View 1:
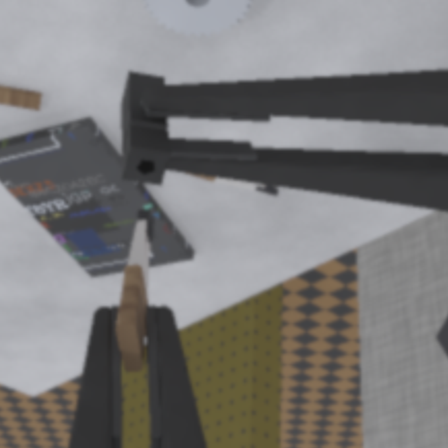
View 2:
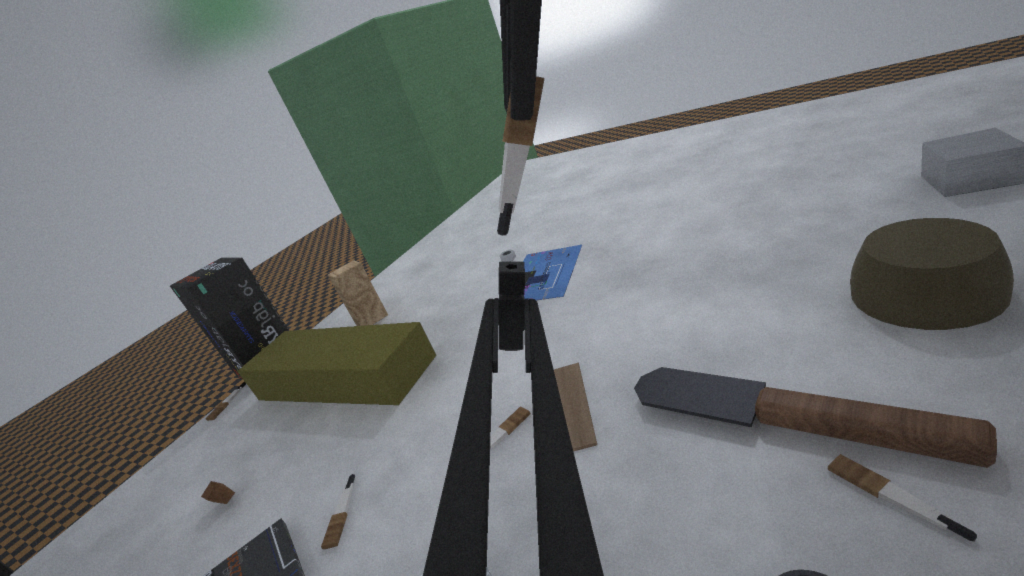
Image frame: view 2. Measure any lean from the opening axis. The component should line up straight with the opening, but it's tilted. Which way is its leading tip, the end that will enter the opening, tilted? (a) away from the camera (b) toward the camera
b

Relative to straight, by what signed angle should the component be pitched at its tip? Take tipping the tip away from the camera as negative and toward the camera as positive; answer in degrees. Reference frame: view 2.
-7°

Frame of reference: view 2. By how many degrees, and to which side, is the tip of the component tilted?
9° to the left

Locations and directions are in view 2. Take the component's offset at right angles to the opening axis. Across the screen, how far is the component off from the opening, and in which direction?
2.9 mm to the left

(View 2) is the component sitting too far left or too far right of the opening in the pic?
too far left
